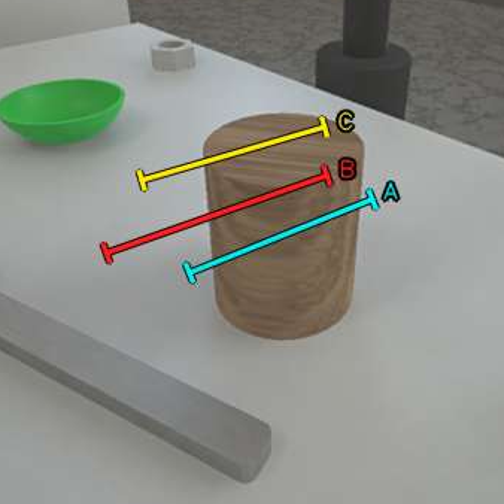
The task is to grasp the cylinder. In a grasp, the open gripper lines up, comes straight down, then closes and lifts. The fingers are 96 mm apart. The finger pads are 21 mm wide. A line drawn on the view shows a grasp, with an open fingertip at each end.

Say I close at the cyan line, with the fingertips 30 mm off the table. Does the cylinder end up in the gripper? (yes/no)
yes
